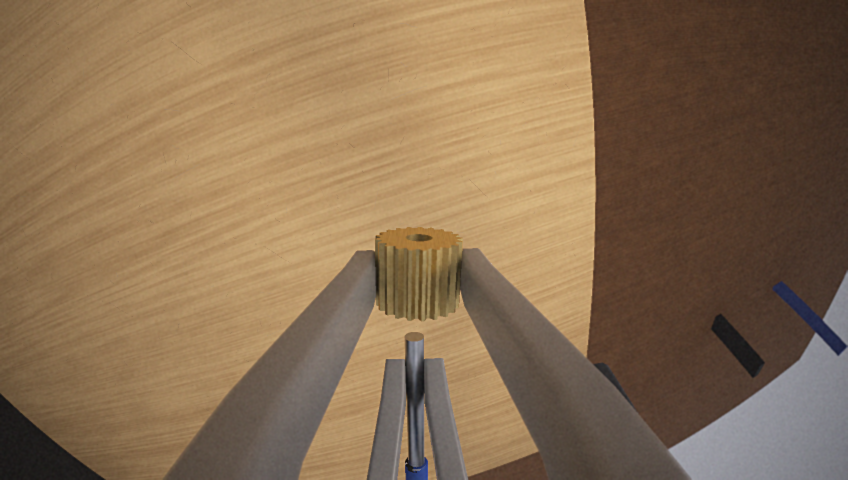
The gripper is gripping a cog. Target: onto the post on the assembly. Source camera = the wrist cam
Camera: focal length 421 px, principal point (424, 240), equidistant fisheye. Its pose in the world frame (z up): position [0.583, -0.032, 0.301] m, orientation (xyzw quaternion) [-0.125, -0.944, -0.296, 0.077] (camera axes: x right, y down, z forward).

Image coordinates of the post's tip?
(414, 336)
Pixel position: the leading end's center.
(417, 302)
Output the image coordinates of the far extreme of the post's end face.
(414, 331)
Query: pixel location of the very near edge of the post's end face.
(414, 341)
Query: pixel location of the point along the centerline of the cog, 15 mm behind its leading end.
(418, 262)
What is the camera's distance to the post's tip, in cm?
15.9 cm
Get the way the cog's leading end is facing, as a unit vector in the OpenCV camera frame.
[-0.03, 0.96, 0.27]
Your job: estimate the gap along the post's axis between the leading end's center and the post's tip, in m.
0.015
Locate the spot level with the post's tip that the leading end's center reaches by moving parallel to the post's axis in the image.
(417, 340)
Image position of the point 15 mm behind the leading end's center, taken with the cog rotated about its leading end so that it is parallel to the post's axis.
(417, 262)
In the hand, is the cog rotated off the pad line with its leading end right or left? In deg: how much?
2° left
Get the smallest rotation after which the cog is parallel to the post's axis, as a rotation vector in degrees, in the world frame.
[-1, 0, 2]
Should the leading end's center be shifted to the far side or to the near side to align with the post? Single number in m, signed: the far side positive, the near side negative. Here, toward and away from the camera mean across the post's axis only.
+0.003
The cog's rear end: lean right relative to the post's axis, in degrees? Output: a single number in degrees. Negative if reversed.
+2
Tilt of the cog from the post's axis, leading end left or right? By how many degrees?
2° left
